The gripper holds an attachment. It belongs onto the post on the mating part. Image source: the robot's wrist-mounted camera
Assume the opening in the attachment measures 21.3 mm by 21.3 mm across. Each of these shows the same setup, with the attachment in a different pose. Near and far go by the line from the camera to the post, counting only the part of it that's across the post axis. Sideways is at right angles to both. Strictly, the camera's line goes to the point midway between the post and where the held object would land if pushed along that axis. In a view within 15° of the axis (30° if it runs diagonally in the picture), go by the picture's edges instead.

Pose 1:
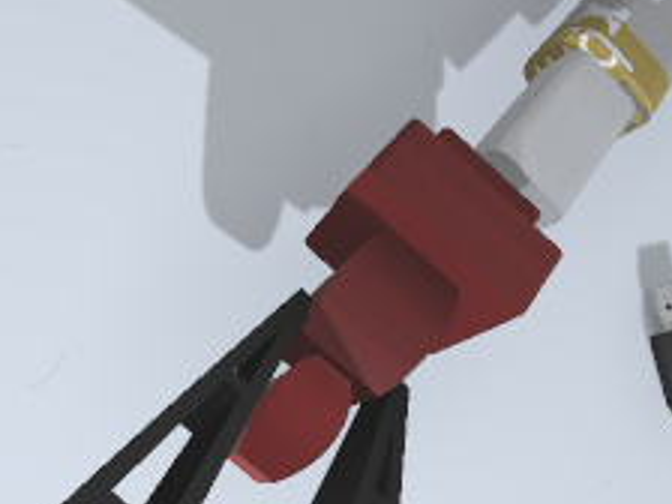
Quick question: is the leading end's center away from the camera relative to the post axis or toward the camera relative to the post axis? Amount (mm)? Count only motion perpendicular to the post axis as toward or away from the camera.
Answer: Toward, 1.3 mm
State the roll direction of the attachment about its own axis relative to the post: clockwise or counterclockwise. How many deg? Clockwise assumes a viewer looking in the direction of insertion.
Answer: Counterclockwise, 6°
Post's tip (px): (506, 195)

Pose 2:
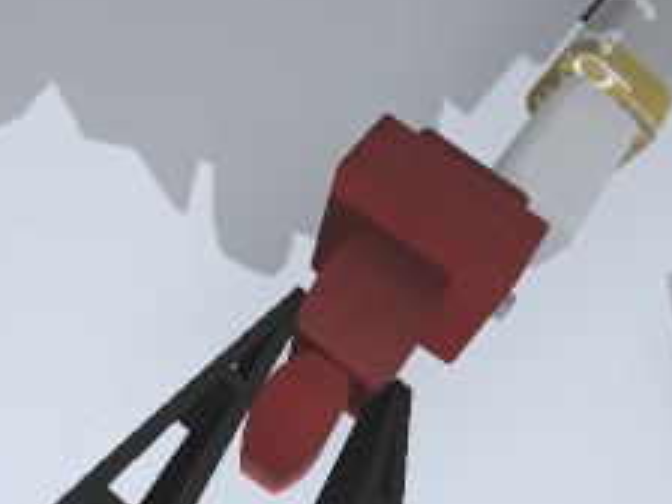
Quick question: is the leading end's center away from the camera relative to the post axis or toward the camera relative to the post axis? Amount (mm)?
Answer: Toward, 0.2 mm
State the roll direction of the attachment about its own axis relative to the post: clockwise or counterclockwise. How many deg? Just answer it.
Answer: Counterclockwise, 9°
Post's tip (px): (514, 224)

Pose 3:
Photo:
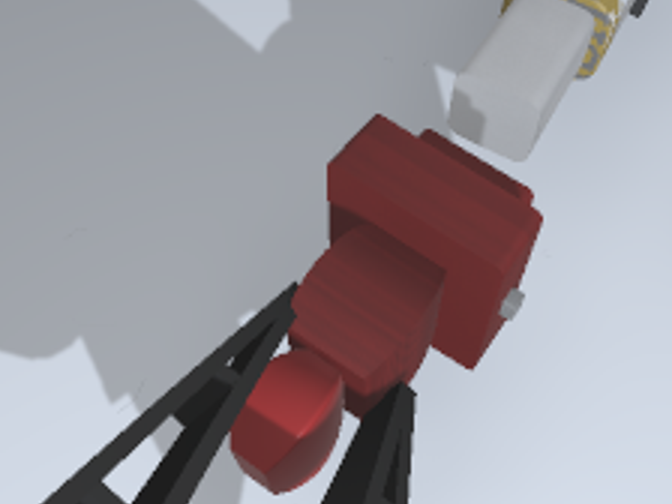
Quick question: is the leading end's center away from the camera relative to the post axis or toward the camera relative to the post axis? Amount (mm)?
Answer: Toward, 3.2 mm
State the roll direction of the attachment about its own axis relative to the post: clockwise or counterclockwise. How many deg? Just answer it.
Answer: Clockwise, 1°
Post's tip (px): (491, 119)

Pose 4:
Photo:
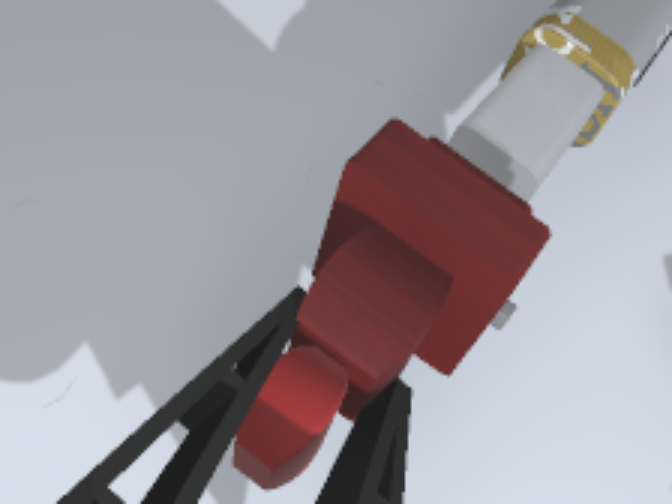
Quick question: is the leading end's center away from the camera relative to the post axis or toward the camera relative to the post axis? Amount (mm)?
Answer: Away, 0.3 mm
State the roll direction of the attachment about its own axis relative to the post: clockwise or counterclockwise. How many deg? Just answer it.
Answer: 0°
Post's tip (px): (484, 177)

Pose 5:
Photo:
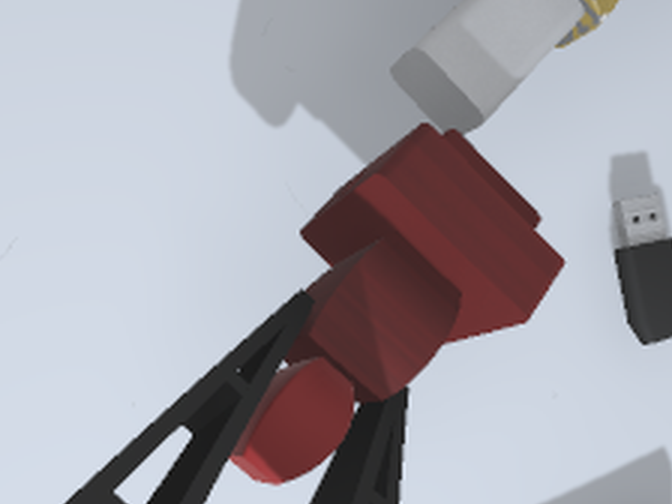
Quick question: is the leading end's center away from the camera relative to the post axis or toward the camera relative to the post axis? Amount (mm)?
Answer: Away, 1.5 mm
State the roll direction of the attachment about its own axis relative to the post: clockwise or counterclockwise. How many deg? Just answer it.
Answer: Counterclockwise, 1°
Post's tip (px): (435, 95)

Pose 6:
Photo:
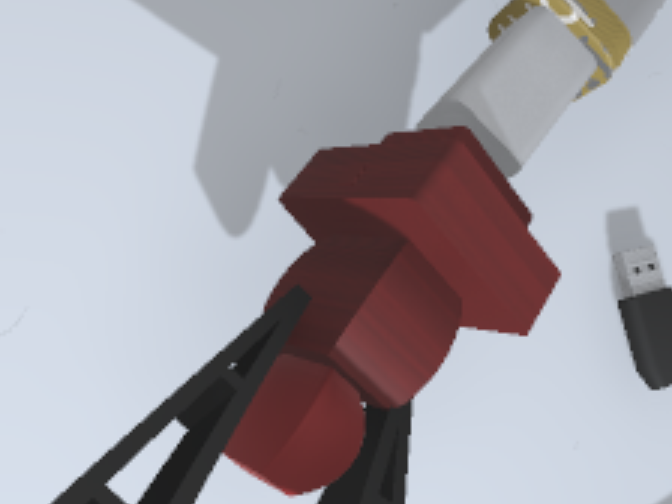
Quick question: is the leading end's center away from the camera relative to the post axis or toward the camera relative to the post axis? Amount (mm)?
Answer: Toward, 3.4 mm
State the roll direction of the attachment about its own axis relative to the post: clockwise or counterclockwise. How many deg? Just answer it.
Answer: Clockwise, 19°
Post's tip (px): (466, 147)

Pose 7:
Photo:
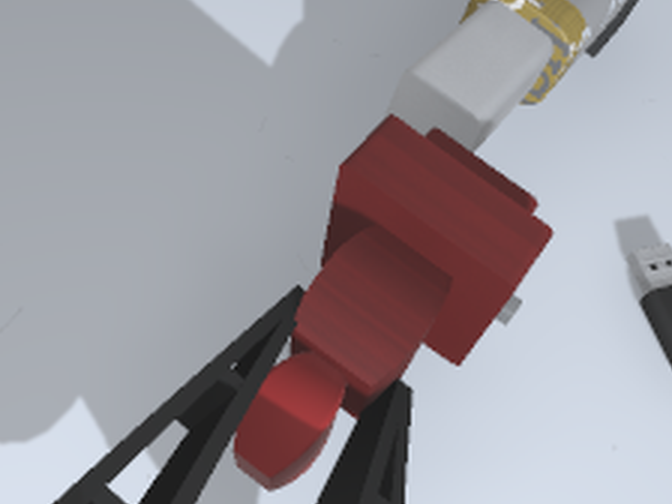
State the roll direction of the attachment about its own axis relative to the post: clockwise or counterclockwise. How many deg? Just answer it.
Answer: Counterclockwise, 1°
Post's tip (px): (430, 123)

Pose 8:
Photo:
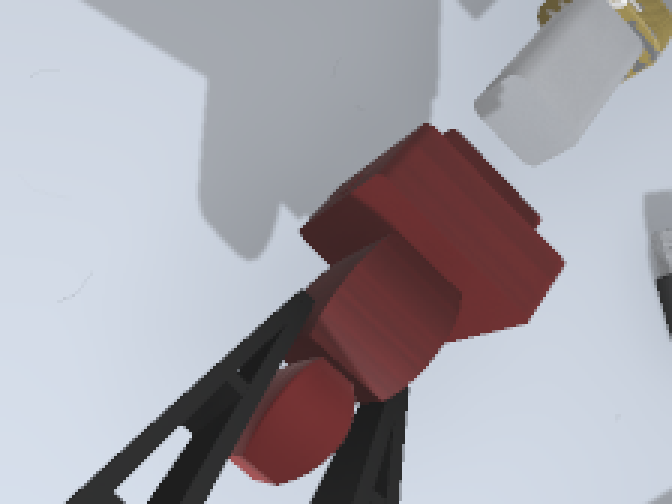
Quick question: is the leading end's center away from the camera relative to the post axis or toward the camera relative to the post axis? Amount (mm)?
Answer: 0.0 mm
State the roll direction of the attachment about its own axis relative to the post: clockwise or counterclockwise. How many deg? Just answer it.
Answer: 0°
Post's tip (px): (523, 122)
